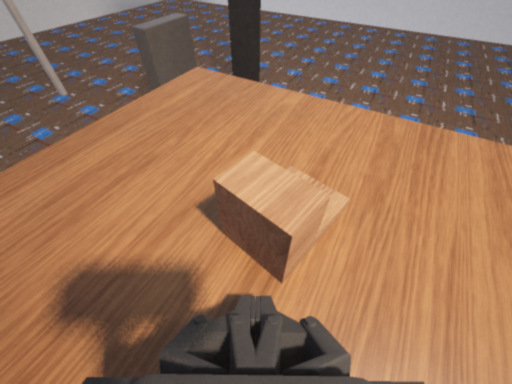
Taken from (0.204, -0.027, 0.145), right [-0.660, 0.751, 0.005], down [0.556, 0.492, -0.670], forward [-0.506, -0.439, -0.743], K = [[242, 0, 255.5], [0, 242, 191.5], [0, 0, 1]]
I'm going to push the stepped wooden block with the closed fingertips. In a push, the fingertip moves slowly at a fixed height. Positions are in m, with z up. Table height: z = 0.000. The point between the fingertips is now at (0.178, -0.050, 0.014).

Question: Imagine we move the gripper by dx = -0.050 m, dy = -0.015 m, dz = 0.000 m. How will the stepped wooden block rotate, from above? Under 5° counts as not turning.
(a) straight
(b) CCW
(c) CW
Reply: b

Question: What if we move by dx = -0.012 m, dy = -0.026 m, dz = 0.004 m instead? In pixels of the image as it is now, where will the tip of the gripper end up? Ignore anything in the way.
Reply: (235, 262)

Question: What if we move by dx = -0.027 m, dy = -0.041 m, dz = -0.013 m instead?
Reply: (235, 244)

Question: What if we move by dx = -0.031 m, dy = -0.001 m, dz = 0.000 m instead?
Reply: (289, 270)

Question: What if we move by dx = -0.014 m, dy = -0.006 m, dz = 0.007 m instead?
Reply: (265, 281)
